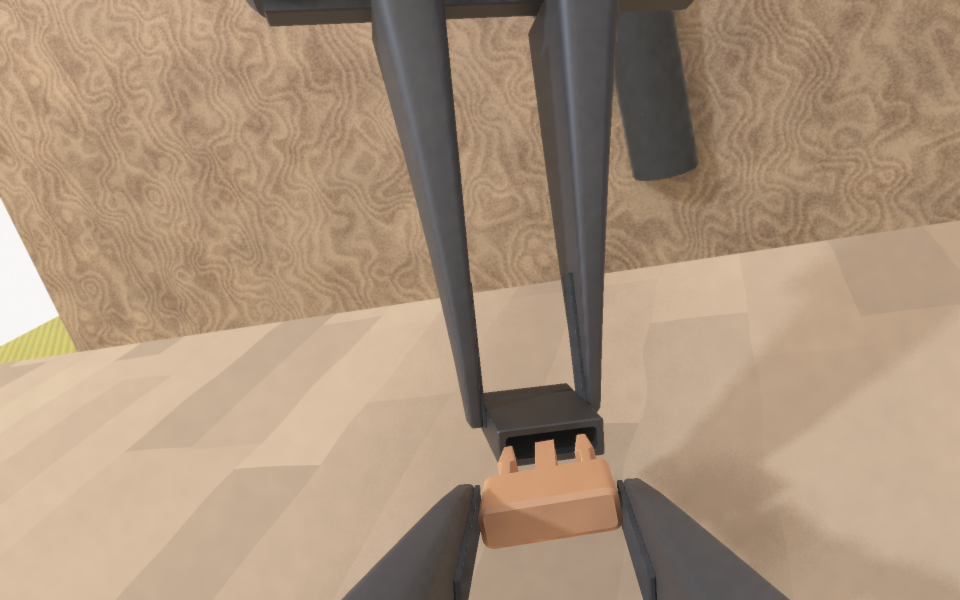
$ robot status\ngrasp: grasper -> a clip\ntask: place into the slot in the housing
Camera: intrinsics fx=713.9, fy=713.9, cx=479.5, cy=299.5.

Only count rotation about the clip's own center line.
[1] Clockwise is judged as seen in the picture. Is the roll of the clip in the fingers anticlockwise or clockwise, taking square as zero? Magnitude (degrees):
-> Anticlockwise, 8 degrees
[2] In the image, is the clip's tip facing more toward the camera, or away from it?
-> Away
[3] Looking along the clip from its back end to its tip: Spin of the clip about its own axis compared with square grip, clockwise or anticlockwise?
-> Anticlockwise
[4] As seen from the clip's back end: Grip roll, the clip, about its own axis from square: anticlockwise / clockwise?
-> Anticlockwise
